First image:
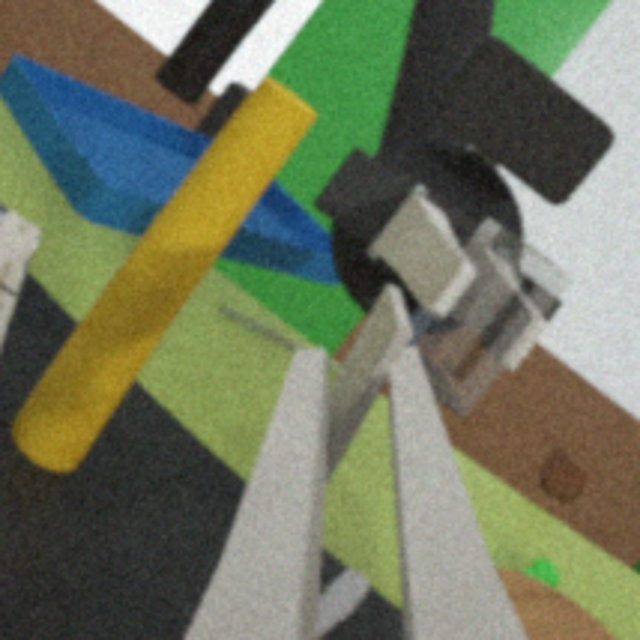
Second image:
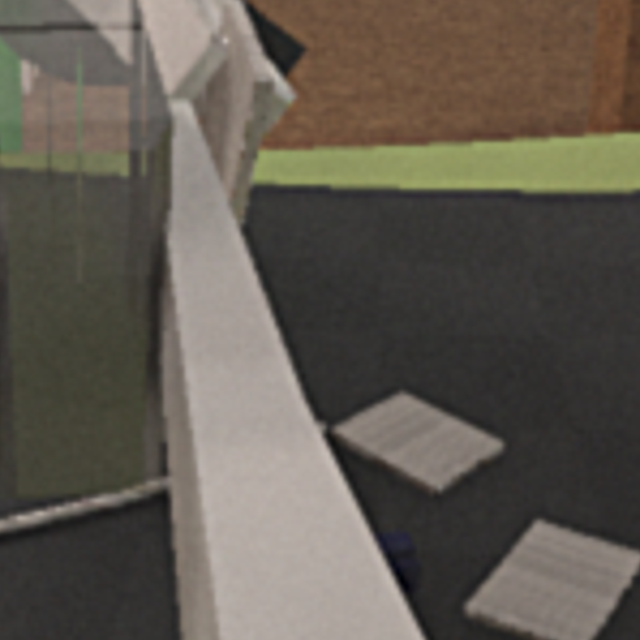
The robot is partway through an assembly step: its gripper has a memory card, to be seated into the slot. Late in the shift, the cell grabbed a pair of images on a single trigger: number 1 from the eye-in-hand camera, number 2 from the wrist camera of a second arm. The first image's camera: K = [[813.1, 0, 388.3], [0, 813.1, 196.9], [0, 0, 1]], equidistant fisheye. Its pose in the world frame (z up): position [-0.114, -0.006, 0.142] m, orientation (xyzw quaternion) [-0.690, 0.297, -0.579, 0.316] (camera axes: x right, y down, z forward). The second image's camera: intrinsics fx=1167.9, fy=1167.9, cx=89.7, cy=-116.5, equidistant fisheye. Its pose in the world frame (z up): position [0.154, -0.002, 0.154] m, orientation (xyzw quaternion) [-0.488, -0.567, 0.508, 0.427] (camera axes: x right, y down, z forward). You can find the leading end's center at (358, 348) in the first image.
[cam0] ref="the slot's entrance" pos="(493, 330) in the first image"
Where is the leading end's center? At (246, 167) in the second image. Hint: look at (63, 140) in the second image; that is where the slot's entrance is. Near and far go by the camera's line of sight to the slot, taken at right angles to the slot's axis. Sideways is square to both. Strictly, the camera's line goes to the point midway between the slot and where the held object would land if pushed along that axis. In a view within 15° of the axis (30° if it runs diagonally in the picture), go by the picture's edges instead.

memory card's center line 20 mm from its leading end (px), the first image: (360, 382)
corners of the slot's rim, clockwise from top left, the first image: (526, 276), (537, 284), (460, 383), (449, 376)
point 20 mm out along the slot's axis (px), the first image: (517, 360)
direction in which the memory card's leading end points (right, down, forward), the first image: [-0.04, -0.06, 1.00]
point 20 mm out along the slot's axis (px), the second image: (57, 68)
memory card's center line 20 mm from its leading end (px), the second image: (227, 103)
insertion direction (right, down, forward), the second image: [0.06, 0.22, -0.97]
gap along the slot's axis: 20.0 mm
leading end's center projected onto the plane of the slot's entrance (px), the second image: (279, 248)
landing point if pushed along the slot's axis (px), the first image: (354, 319)
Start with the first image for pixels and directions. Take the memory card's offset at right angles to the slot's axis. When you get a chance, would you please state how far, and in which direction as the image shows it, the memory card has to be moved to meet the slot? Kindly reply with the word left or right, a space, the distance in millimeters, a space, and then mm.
right 23.1 mm
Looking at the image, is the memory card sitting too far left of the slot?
Yes
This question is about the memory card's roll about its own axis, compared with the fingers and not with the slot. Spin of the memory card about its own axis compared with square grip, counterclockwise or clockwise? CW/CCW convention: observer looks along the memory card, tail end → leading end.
clockwise
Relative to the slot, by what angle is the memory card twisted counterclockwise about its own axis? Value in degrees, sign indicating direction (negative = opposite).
+8.6
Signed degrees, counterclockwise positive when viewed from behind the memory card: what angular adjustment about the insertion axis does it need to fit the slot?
-8.6
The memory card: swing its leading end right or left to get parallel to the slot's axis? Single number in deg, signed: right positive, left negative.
-1.1
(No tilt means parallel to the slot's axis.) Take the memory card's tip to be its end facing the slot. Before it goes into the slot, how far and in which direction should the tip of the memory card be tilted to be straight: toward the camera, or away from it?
2.4° toward the camera
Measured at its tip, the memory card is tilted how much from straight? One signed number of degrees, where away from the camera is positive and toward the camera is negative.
+2.4°
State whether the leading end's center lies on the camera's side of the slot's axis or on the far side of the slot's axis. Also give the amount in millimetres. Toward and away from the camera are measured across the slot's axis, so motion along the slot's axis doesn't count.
14.5 mm to the camera's side
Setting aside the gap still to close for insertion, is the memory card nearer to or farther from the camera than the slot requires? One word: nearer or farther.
nearer
